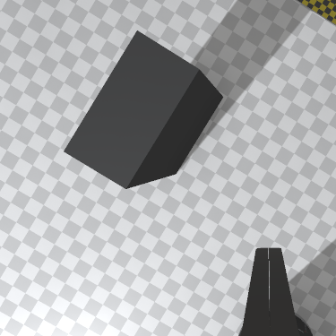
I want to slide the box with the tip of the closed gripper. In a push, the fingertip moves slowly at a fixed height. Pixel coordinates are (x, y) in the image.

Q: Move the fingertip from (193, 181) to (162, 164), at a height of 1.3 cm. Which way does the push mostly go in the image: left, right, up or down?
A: left

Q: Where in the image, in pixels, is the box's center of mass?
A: (160, 118)

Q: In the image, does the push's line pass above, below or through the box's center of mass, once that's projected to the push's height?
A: Below it

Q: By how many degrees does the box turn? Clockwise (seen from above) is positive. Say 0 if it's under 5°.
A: 16
